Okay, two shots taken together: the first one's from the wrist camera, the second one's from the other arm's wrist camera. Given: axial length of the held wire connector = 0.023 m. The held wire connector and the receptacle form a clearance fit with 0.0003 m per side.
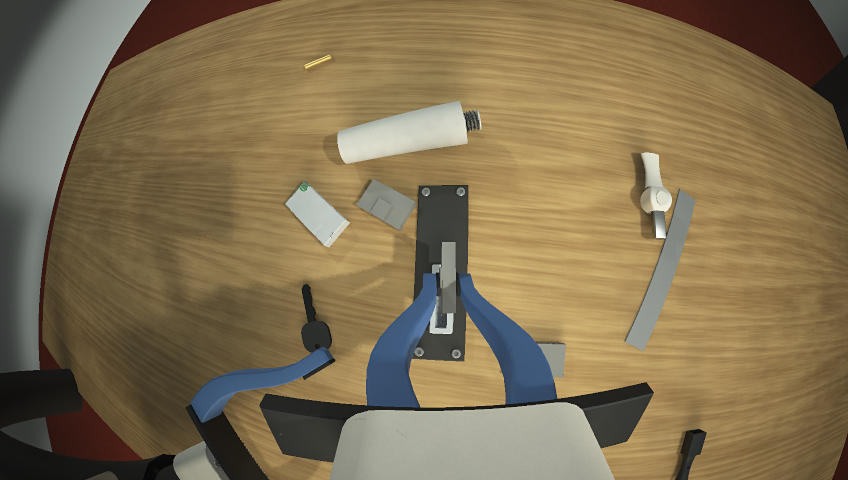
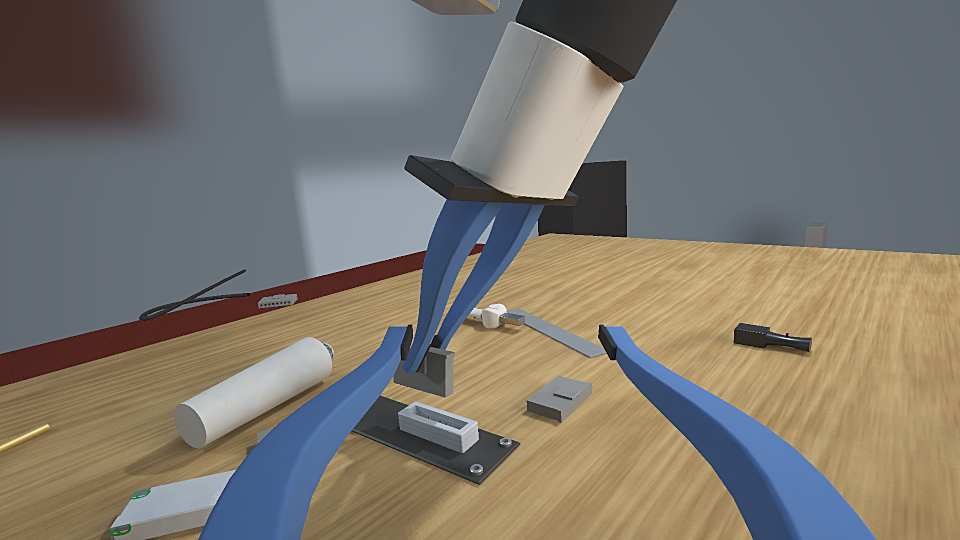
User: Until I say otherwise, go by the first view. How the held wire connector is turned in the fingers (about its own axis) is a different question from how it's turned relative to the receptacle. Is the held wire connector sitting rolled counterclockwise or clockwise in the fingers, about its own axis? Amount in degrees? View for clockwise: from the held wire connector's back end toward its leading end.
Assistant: 0°
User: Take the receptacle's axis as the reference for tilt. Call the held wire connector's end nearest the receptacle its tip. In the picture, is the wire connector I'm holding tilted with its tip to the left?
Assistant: Yes
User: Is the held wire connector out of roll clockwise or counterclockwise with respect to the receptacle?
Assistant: counterclockwise
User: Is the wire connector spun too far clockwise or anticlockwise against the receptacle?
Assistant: anticlockwise
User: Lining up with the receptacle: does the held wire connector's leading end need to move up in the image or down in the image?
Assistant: down
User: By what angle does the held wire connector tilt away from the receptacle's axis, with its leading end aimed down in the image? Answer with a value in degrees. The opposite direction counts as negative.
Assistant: -1
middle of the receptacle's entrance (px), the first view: (441, 299)
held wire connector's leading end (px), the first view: (446, 279)
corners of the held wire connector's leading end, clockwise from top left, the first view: (440, 249), (452, 249), (452, 310), (441, 310)
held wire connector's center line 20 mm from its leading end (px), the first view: (448, 277)
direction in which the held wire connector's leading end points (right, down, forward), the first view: [0.00, 0.19, 0.98]
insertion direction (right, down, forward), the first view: [0.13, 0.21, 0.97]
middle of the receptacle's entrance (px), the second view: (436, 416)
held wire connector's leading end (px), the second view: (422, 388)
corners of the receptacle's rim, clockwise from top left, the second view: (406, 411), (415, 405), (468, 422), (459, 429)
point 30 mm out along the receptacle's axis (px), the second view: (431, 364)
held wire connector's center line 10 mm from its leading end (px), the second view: (422, 370)
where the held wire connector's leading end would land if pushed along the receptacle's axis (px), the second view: (424, 408)
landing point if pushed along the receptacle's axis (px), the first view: (448, 280)
